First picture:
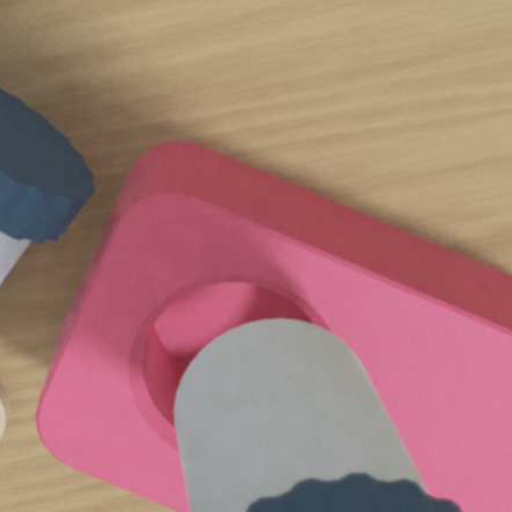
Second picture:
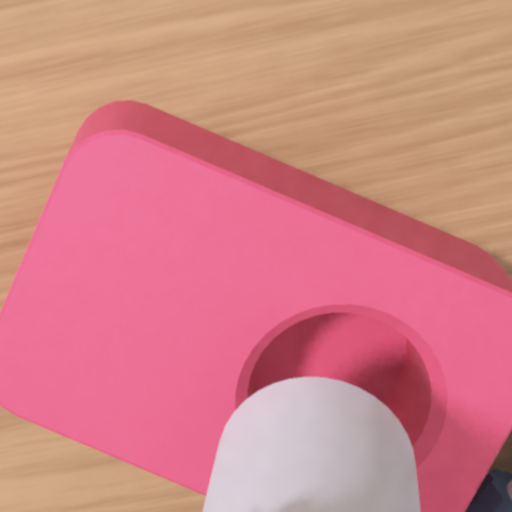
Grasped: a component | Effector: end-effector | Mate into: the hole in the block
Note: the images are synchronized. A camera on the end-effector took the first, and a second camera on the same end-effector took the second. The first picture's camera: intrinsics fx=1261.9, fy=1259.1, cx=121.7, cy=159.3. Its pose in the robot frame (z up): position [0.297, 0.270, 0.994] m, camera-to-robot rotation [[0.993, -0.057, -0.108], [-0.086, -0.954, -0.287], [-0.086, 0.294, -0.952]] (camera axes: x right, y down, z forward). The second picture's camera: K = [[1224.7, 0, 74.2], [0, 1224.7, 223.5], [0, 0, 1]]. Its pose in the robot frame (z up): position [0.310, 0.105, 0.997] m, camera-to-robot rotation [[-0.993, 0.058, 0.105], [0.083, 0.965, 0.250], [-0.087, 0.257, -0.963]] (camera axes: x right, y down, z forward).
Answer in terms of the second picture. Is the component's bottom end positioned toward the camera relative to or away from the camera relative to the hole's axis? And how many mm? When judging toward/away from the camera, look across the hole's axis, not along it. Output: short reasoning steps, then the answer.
The second picture: tip at (315,464), hole at (340,403)
The first picture: tip at (272,407), hole at (234,373)
Let g be the gap along the axis, d the offset away from the second picture's camera, and s the offset to the right in the second picture
s ≈ -5.9 mm
In the second picture it looks 7.4 mm out along the axis: 0.41 g + 0.91 d + 0.03 s = 7.4
In the first picture it looks 4.6 mm out along the axis: 0.45 g - 0.86 d + 0.24 s = 4.6
Solving: g = 15.7 mm, d = 1.2 mm
Answer: 1.2 mm away
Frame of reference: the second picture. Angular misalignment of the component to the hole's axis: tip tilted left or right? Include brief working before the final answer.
Tip at (315,464)
10 mm back along its center line: (312,497)
If it were straight, that would be at (322,497)
The difference has a component of 9.5 px left
At about 7.48 px/mm, that's 9.5 / 7.48 = 1.3 mm
Its tail end leans asin(1.3 / 10) = 7° that way, so its tip points right
Answer: right
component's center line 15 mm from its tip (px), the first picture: (290,462)
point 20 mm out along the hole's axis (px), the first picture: (233,439)
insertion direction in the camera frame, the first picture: [0.09, -0.29, 0.95]
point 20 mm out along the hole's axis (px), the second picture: (357,460)
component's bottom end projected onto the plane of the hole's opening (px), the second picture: (304,419)
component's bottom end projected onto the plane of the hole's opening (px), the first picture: (269,357)
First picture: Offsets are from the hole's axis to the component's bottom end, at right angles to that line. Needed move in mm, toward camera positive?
-2.6 mm
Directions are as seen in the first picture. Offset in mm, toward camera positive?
2.6 mm
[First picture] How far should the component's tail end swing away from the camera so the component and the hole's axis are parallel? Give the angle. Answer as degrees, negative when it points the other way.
0
